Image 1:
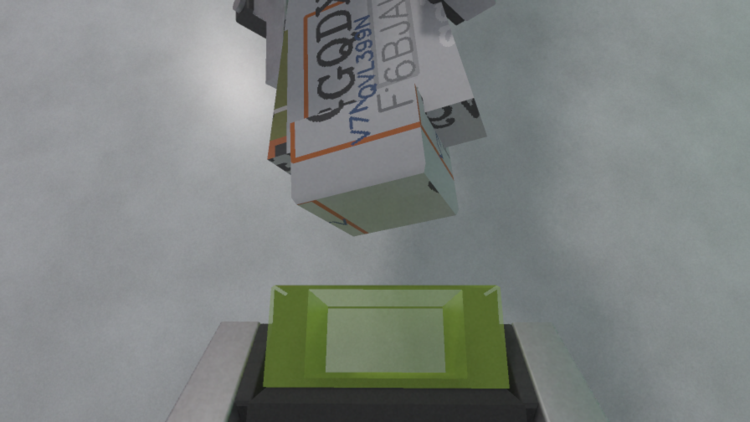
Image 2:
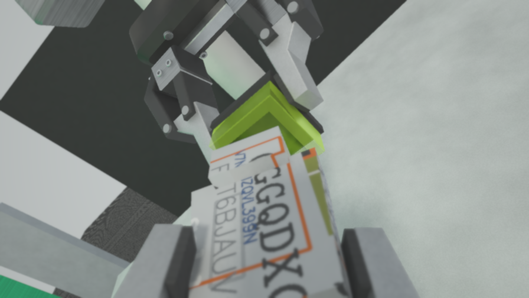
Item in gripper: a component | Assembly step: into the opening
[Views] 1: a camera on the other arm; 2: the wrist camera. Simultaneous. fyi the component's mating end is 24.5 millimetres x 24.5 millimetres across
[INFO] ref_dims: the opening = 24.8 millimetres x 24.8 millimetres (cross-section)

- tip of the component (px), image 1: (382, 210)
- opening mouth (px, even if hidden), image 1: (385, 299)
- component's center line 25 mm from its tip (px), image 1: (371, 99)
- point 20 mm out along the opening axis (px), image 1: (384, 200)
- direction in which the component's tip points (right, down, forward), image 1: [0.08, 0.93, -0.35]
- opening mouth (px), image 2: (267, 149)
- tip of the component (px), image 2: (257, 164)
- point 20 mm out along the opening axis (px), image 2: (266, 180)
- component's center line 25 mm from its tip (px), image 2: (262, 211)
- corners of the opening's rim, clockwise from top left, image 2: (224, 147), (269, 111), (308, 151), (265, 181)
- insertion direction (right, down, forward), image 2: [0.01, -0.55, 0.83]
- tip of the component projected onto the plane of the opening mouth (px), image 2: (259, 140)
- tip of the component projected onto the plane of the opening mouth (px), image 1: (382, 295)
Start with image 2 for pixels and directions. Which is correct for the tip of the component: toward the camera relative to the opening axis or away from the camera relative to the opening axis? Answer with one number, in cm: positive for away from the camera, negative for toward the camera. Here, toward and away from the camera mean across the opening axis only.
-0.41
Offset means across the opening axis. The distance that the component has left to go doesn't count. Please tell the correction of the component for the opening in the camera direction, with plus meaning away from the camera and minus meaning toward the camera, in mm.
+4.1 mm
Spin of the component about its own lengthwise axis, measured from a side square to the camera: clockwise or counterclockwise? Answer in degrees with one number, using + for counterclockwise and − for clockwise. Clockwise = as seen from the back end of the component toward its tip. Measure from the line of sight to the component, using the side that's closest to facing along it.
17
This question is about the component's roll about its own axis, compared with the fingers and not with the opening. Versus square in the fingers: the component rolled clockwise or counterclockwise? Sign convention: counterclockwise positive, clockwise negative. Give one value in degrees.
22
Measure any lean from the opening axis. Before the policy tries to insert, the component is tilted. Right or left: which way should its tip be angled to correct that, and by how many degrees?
Right, 5 degrees
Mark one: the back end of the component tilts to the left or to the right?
right
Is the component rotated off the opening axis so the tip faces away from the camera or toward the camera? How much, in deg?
2° away
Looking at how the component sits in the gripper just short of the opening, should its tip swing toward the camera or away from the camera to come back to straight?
Its tip should swing 2° toward the camera.
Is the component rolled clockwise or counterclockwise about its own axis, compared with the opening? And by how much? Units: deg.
21° clockwise
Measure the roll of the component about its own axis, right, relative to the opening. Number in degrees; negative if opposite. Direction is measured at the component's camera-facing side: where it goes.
21
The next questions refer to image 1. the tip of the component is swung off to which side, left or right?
right
